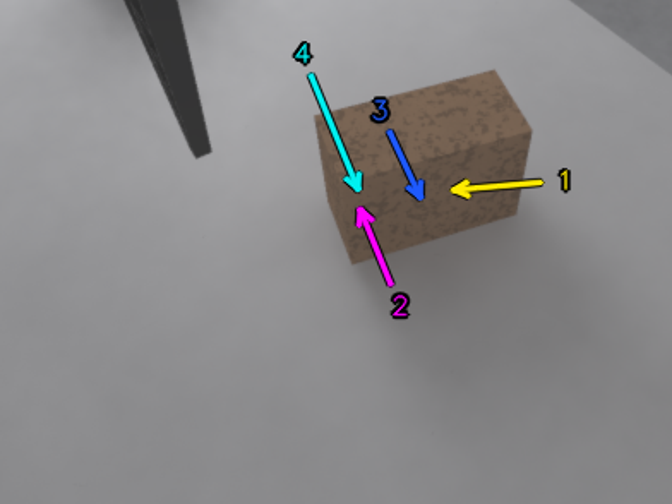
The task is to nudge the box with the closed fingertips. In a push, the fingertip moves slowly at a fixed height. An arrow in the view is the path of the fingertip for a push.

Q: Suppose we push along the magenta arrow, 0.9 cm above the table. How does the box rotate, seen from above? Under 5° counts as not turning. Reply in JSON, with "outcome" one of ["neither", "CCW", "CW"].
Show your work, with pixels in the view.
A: The push goes from (390, 284) to (360, 209).
In the view, it goes mostly up.
The center of mass is at (422, 168). Projected to the push's height, it's at (421, 198).
The push's line passes left of the center of mass.
Pushing up, left of the center of mass, turns it clockwise.
Answer: {"outcome": "CW"}
